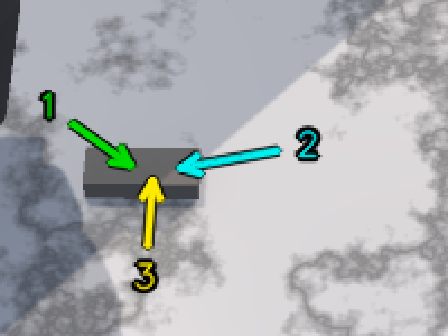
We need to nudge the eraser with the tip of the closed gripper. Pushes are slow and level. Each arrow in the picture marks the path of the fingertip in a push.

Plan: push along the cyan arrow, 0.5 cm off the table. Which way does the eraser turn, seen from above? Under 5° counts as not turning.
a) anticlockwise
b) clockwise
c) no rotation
c
